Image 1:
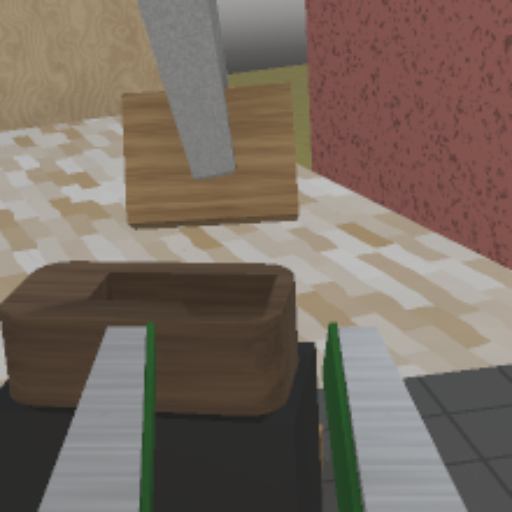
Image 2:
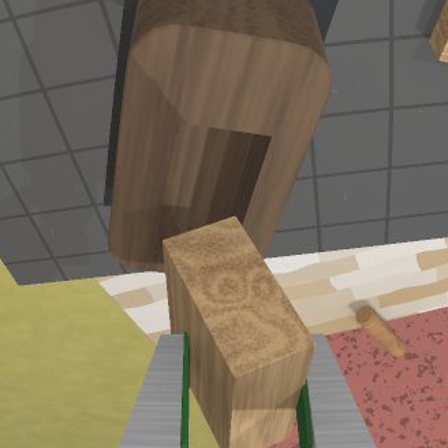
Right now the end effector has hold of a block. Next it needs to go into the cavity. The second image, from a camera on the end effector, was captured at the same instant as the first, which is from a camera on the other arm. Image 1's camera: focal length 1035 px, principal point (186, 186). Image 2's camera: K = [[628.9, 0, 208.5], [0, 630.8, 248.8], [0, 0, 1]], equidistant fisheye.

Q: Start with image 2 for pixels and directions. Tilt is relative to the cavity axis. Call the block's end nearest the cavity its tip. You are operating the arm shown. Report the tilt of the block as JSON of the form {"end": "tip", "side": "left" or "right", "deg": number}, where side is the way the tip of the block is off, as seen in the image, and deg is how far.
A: {"end": "tip", "side": "left", "deg": 24}
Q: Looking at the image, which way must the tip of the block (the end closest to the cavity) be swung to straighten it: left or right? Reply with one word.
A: right
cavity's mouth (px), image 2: (205, 205)
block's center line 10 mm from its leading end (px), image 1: (212, 186)
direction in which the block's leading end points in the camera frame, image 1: [0.05, 0.99, -0.14]
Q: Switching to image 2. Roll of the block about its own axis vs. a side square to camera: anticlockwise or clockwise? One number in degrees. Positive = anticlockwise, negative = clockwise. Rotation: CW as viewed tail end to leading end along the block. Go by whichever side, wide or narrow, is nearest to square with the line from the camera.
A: -16
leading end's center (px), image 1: (214, 222)
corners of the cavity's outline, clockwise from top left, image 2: (177, 122), (272, 136), (226, 270), (151, 262)
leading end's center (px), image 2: (200, 290)
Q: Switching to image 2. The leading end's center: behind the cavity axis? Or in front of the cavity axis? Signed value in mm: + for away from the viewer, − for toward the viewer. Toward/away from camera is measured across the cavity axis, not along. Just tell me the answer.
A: 10.0
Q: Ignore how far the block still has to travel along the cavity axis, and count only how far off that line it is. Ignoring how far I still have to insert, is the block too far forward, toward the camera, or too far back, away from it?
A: It's too far back.
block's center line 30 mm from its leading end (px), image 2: (254, 389)
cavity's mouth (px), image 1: (183, 286)
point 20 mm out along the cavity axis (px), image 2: (205, 268)
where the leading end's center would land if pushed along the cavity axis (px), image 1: (218, 286)
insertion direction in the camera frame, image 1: [0.07, 0.96, 0.27]
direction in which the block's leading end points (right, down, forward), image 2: [-0.41, -0.70, 0.58]
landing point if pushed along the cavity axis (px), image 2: (201, 231)
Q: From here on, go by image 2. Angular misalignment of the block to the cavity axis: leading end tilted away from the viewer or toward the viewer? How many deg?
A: away, 1 deg
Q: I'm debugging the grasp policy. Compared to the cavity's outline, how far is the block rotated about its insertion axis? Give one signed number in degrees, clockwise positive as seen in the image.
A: -10°
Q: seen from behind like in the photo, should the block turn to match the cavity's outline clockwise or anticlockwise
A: clockwise
